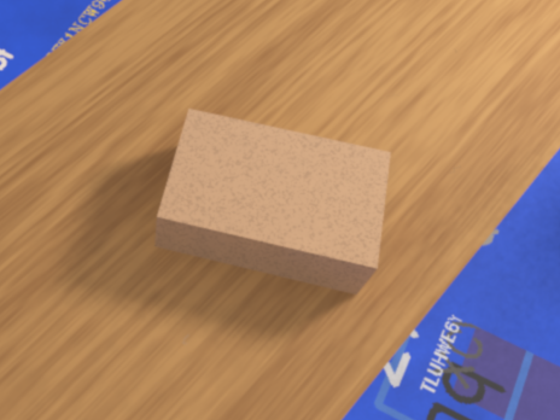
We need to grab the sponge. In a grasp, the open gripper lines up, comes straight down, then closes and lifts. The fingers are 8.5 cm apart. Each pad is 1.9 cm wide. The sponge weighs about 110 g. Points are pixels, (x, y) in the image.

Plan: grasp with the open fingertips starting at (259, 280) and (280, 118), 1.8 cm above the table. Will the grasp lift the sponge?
Yes.
